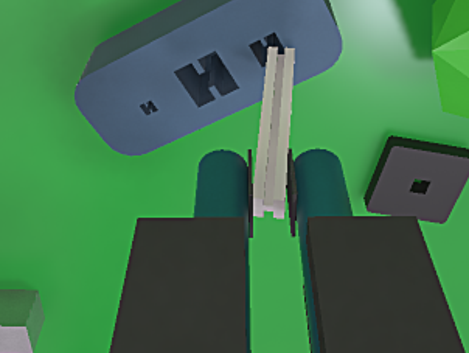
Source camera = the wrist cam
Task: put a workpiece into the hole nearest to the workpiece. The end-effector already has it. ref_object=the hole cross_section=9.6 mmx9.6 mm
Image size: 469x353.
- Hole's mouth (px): (268, 50)
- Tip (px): (281, 57)
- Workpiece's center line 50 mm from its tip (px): (270, 183)
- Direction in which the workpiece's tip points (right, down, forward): [0.12, -0.71, 0.69]
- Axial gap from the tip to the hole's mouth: 2 mm
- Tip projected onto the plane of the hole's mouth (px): (280, 54)
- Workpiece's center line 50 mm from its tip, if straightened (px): (292, 149)

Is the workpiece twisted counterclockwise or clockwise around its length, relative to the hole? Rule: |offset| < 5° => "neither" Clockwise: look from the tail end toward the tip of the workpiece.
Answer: Clockwise

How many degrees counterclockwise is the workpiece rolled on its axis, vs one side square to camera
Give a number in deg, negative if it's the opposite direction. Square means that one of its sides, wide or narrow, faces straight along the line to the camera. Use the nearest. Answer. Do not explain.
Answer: 2

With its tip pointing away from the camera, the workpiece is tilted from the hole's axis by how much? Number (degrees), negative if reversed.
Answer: -14

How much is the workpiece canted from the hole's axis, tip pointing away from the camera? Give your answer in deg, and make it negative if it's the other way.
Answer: -14

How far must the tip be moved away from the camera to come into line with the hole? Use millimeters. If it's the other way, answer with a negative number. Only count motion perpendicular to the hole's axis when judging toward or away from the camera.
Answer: -2

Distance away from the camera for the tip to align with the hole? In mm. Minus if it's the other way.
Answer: -2

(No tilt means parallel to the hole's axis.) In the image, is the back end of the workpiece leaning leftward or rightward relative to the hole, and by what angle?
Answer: Leftward, 8°

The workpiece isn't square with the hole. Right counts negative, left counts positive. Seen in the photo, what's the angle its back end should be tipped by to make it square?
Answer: -8°
